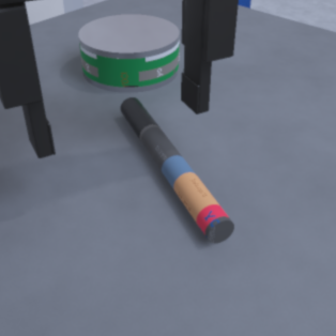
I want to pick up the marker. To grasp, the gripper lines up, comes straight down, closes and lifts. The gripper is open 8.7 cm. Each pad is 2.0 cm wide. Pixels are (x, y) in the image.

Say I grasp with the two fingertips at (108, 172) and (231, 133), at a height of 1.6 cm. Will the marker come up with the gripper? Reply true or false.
false
